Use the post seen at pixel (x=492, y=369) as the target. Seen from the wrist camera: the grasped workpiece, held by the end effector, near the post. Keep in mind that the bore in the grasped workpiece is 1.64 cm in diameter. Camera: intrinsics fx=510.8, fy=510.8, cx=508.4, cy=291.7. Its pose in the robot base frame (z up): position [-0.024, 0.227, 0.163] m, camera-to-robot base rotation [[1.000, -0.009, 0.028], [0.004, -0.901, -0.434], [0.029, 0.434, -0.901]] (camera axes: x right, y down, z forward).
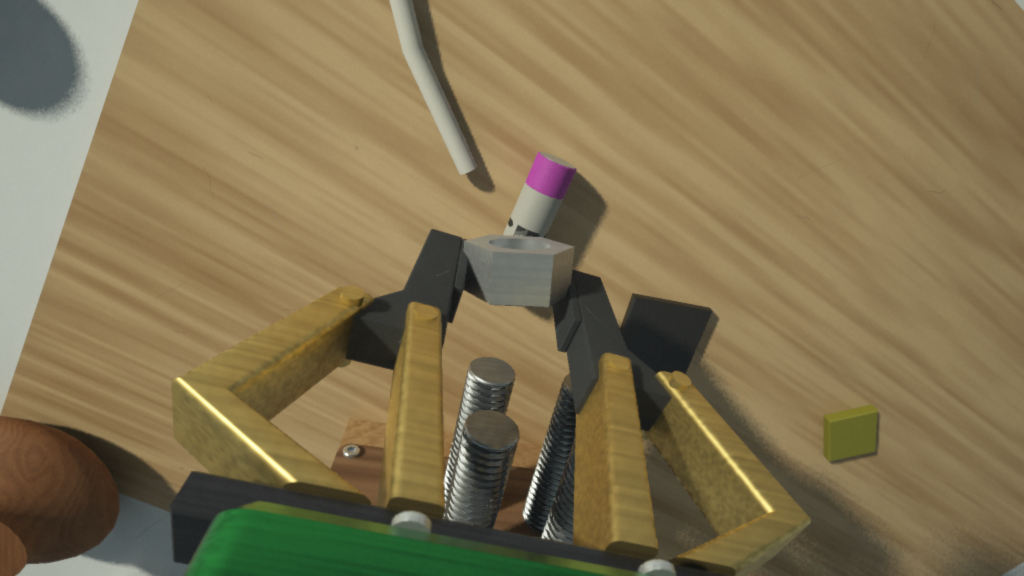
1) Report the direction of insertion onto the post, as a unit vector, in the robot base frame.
[-0.21, -0.98, 0.00]

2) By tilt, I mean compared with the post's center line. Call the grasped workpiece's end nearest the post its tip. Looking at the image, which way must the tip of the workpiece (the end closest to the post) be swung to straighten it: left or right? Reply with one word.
left

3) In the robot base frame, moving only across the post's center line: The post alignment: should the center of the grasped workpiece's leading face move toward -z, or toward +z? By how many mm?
-z, 11.4 mm

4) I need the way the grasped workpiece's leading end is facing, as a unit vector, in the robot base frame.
[-0.07, -0.98, 0.17]

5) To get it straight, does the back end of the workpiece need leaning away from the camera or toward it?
Toward the camera

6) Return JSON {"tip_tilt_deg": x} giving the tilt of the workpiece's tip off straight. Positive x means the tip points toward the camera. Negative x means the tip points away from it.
{"tip_tilt_deg": 9}

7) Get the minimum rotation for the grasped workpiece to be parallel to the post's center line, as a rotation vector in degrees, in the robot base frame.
[10, -2, -8]

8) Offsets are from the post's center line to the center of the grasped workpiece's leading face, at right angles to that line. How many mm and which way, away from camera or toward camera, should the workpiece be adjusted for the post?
11.3 mm away from the camera.

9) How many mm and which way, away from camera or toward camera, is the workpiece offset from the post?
11.3 mm toward the camera.

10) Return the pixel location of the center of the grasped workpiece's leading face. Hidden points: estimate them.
[516, 292]

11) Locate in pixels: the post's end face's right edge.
[514, 374]

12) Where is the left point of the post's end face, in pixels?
[470, 364]

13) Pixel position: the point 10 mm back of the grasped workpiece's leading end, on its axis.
[518, 257]

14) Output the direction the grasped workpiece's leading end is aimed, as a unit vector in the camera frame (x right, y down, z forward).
[-0.06, 0.96, 0.27]

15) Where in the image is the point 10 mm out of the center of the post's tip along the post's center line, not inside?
[498, 343]

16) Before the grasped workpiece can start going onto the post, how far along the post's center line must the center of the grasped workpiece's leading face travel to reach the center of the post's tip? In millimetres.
33.6 mm

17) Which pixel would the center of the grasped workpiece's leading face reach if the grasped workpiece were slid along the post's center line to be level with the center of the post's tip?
[492, 391]
